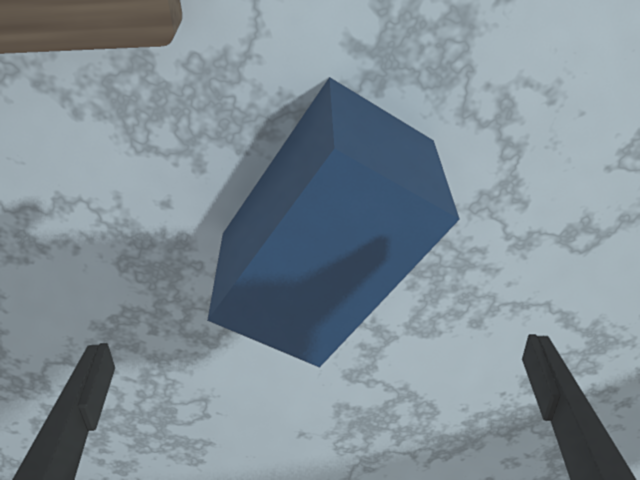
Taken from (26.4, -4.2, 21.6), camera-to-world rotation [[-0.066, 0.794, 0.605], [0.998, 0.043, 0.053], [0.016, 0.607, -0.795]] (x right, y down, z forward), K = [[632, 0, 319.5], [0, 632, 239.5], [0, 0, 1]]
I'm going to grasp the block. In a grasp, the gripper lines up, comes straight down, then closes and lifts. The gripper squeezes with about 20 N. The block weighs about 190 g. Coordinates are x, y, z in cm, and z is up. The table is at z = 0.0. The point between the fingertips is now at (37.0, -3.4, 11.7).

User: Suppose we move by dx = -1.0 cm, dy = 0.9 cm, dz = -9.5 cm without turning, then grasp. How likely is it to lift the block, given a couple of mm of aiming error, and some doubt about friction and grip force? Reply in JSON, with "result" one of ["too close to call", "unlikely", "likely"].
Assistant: {"result": "unlikely"}
